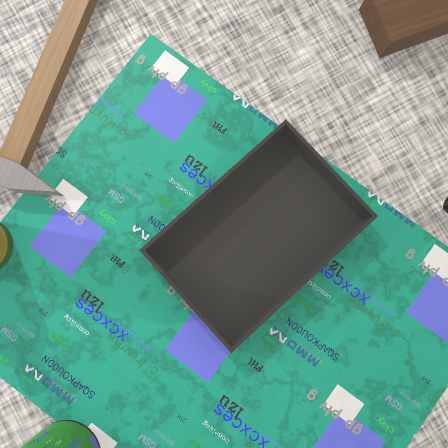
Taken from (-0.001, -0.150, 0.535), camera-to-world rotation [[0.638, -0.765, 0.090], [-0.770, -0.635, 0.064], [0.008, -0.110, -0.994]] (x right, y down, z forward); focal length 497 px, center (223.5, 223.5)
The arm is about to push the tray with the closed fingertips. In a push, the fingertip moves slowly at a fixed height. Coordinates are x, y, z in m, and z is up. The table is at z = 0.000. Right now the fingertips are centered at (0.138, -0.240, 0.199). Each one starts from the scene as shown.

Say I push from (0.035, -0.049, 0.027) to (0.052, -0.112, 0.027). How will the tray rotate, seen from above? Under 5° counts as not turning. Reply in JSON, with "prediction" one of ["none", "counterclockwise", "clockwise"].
{"prediction": "none"}

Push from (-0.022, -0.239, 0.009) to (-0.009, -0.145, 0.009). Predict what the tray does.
It slides, and turns clockwise by about 30° (seen from above).

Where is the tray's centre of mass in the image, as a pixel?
(257, 235)

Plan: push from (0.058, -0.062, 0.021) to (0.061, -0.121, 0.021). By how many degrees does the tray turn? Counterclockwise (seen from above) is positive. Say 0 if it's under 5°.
0

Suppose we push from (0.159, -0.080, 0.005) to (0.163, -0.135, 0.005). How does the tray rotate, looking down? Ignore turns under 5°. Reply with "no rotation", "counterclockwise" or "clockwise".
clockwise
